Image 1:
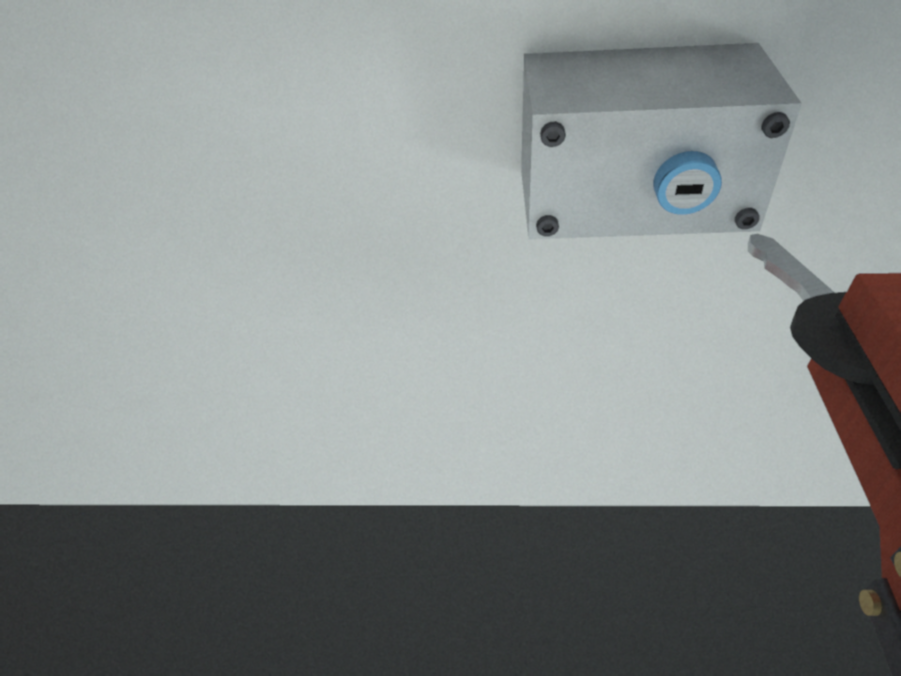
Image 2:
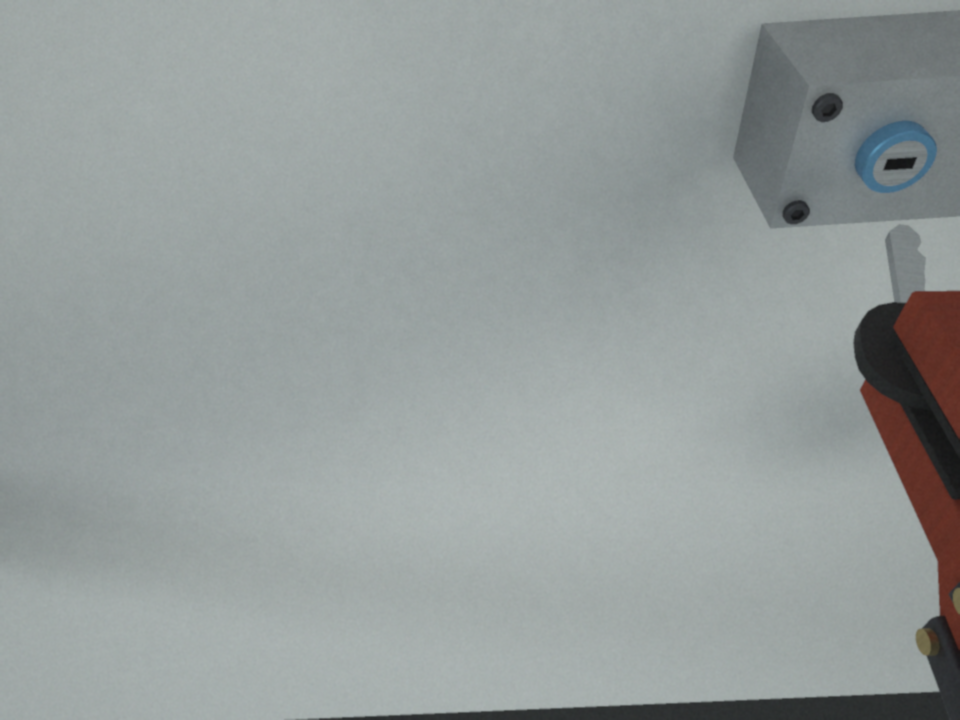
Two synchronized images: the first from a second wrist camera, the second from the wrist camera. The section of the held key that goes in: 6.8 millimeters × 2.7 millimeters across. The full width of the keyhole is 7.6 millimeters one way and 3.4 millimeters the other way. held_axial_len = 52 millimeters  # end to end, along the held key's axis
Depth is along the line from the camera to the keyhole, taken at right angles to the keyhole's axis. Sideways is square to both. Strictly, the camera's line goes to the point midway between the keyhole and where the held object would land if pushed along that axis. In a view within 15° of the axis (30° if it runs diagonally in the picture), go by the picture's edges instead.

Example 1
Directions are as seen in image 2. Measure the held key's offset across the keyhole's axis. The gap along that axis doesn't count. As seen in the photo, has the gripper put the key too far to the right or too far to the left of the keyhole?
It has put it too far to the left.
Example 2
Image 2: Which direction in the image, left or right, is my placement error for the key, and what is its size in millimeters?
Left, 8.1 mm
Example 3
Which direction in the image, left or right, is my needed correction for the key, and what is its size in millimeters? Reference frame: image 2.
Right, 8.1 mm
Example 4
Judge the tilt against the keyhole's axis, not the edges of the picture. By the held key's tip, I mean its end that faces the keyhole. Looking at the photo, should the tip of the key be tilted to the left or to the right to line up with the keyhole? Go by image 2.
To the left.
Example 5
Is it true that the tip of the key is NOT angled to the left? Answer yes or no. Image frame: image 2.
yes
